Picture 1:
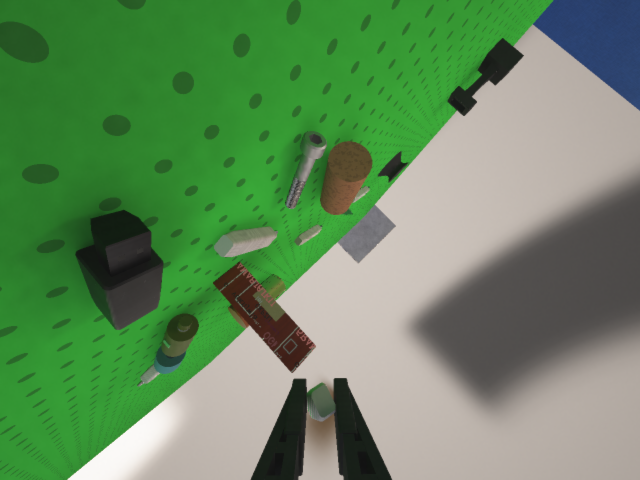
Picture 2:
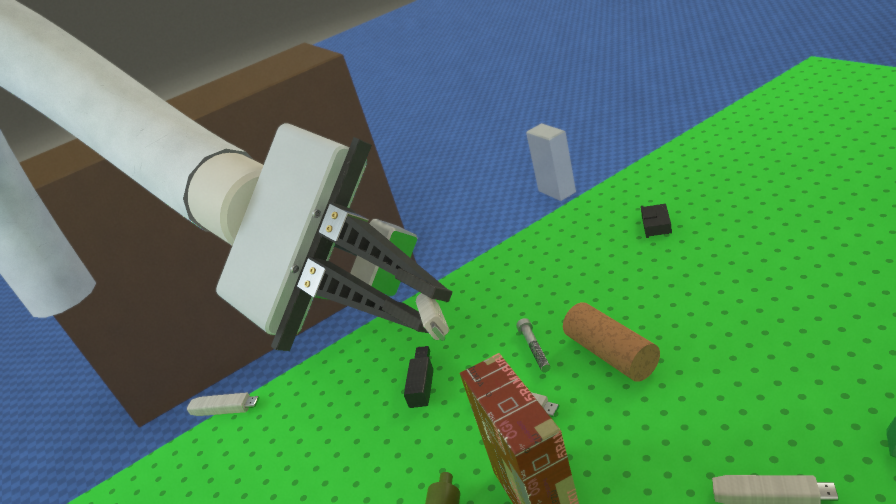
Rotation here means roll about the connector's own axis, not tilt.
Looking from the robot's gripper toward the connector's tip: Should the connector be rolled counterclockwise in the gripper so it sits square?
No
